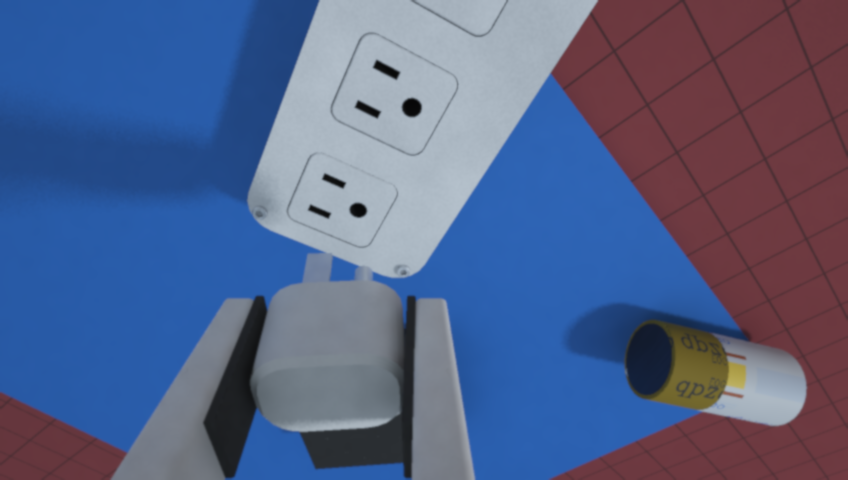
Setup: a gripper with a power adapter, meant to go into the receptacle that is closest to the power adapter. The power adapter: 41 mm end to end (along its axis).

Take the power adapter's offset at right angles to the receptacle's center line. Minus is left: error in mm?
4.9 mm
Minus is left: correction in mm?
-4.9 mm
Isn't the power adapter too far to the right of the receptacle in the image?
Yes
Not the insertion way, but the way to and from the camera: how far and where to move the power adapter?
0.9 mm closer to the camera
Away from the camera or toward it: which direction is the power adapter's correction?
Toward the camera.
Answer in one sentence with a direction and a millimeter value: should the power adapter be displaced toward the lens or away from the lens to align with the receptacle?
It should be displaced 0.9 mm toward the lens.
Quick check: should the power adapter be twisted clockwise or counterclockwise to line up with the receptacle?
clockwise
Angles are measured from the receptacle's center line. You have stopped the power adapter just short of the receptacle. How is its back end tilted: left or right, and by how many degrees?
Right, 4.4°
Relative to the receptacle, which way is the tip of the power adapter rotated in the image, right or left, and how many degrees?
Left, 4.4 degrees
